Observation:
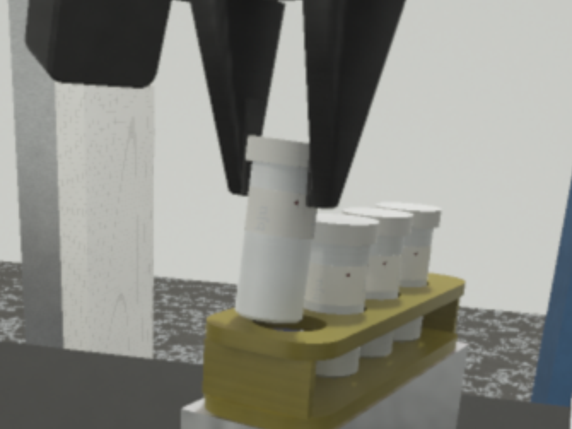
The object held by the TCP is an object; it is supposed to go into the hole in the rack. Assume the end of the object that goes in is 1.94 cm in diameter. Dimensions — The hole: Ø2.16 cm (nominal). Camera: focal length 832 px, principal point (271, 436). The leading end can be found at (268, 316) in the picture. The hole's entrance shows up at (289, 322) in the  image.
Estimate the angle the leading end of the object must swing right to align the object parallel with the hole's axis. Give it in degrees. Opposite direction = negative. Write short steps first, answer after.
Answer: Leading end at (268, 316)
30 mm back along its center line: (282, 209)
If it were straight, that would be at (274, 209)
The difference has a component of 7.8 px right
At about 3.64 px/mm, that's 7.8 / 3.64 = 2.1 mm
Its upper end leans asin(2.1 / 30) = 4° that way, so its leading end points left
Final answer: 4
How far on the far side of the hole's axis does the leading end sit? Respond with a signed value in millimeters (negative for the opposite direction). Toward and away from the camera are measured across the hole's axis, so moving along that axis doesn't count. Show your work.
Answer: Leading end at (268, 316), hole at (289, 322)
Gap along the axis ≈ 1.0 mm
Pushed straight in, it lands at (267, 320)
Its miss has a component of 0.5 px to the far side
Scale that way ≈ 0.83 px/mm
Offset = 0.5 / 0.83 = 0.6 mm
Final answer: 0.6
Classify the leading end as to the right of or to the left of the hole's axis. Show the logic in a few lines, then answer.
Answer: Leading end at (268, 316), hole at (289, 322)
Gap along the axis ≈ 1.0 mm
Pushed straight in, it lands at (267, 320)
Its miss has a component of 22.0 px left
Scale that way ≈ 3.48 px/mm
Offset = 22.0 / 3.48 = 6.3 mm
Final answer: Left
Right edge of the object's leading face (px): (298, 320)
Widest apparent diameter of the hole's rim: 75 px
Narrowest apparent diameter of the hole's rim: 18 px
